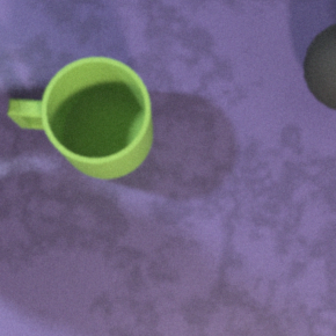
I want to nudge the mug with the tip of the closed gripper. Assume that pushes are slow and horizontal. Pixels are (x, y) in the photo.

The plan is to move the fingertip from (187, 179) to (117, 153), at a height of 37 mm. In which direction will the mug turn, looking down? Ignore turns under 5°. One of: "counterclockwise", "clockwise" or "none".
clockwise
